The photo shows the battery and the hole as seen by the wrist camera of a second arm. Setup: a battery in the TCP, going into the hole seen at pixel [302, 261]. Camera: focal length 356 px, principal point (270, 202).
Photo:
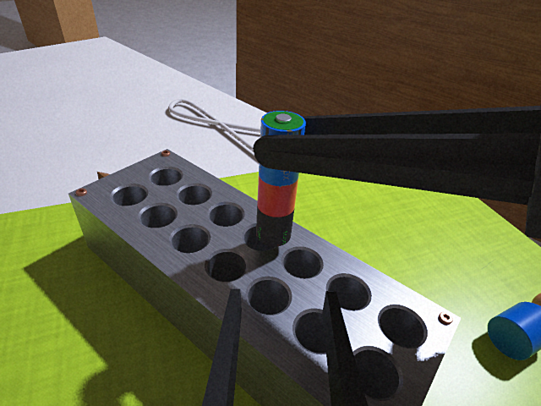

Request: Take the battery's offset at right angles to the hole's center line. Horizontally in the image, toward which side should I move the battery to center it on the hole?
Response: The right.

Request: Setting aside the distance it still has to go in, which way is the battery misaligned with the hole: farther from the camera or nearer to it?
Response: Farther

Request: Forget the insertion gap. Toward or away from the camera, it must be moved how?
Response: Toward the camera

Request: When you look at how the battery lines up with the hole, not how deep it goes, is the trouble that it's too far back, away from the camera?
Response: Yes
